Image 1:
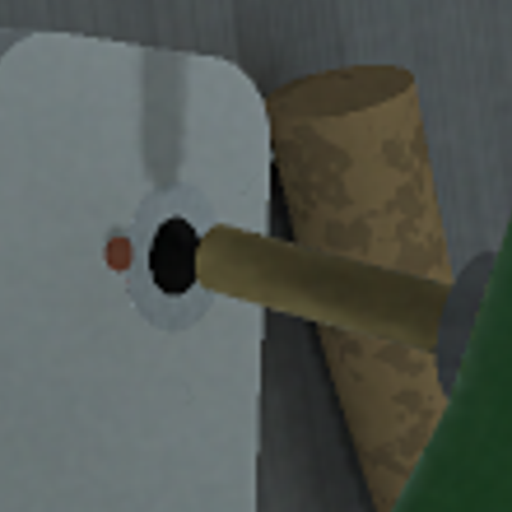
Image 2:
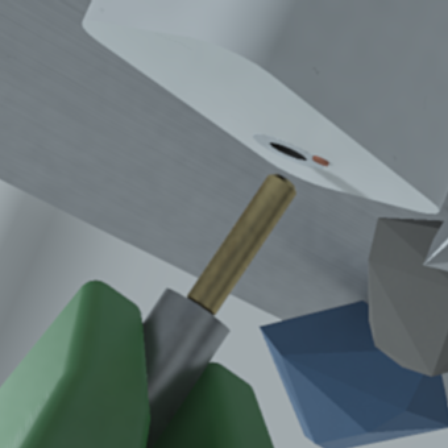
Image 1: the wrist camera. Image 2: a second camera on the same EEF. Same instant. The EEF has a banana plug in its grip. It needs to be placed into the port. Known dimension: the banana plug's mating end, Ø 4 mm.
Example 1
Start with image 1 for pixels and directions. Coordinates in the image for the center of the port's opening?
(175, 256)
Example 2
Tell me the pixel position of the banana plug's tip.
(207, 254)
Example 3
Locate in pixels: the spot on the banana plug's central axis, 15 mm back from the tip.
(429, 315)
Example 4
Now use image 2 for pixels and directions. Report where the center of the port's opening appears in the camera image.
(288, 151)
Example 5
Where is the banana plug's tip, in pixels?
(285, 180)
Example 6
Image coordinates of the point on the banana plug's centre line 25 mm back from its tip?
(163, 360)
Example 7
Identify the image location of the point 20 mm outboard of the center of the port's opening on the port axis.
(218, 309)
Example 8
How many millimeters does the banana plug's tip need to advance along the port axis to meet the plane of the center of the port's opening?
3.3 mm
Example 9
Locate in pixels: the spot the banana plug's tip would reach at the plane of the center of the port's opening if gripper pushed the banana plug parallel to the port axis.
(296, 154)
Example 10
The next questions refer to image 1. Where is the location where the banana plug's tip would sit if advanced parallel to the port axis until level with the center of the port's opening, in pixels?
(163, 249)
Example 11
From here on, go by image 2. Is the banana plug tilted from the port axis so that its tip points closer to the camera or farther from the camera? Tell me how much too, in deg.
Farther, 2°
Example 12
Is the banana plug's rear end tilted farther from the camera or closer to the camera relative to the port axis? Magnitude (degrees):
Closer, 2°
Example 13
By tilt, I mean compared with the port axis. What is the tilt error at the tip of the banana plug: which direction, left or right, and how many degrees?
Right, 10°
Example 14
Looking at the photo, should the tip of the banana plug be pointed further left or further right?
It should be pointed further left.
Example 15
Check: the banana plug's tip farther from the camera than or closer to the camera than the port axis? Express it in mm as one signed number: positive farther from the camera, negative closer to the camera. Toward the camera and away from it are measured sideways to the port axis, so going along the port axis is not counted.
-0.4
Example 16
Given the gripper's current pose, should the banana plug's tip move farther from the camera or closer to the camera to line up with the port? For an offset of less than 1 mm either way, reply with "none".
none
